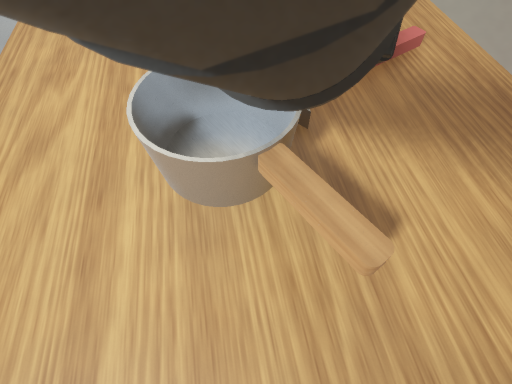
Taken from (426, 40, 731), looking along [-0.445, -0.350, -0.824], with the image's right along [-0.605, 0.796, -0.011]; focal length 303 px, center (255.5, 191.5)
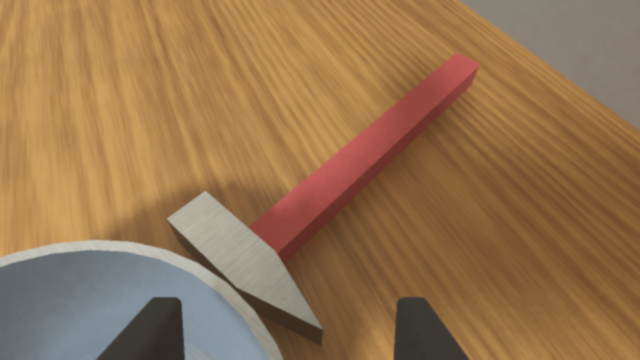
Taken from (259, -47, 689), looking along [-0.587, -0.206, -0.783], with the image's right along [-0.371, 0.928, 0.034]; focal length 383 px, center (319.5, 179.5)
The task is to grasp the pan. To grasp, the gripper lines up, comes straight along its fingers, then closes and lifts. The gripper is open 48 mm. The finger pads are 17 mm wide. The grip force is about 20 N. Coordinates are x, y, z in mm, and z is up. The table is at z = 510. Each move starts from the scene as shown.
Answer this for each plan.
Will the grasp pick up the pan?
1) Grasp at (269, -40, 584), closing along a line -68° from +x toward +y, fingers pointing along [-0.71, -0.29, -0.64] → No
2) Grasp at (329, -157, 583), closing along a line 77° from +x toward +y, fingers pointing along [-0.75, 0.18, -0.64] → No
